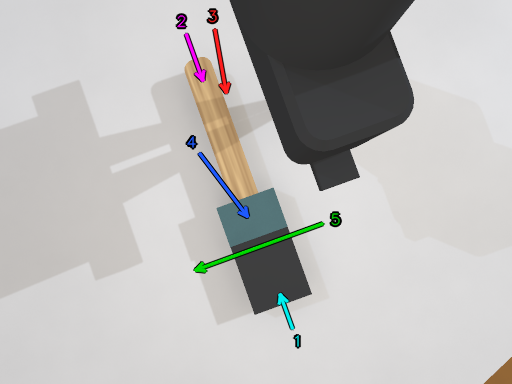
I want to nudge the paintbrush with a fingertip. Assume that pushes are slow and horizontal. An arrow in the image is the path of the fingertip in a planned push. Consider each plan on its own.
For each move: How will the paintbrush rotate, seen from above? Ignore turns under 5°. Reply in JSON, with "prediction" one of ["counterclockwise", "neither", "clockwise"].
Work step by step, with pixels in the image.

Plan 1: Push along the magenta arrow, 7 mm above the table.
Center of mass: [245, 199]
Path: [186, 34] to [202, 80]
The line of the push goes through the center of mass.
That leaves almost no lever to turn it.
Answer: {"prediction": "neither"}

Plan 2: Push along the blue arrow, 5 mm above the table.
Center of mass: [245, 199]
Path: [199, 153] to [247, 216]
Looking along the push, its line passes 6 mm right of the center of mass.
The fingertip meets that side 73° from head-on, so it slides along it, and the force ends up near the center of mass.
Answer: {"prediction": "neither"}

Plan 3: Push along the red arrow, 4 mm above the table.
Center of mass: [245, 199]
Path: [214, 30] to [226, 92]
The line of the push goes through the center of mass.
That leaves almost no lever to turn it.
Answer: {"prediction": "neither"}
